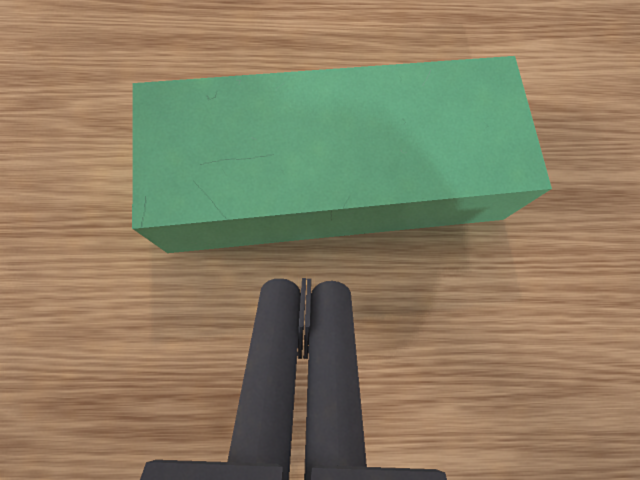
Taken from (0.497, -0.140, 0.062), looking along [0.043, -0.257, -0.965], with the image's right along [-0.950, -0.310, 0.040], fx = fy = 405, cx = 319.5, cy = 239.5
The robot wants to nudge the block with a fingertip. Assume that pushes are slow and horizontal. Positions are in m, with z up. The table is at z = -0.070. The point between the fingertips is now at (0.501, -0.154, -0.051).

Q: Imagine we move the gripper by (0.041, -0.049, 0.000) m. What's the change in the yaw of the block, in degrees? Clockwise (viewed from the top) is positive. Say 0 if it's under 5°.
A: 37

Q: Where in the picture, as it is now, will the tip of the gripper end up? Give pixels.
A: (233, 106)

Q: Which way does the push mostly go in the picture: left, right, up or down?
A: up
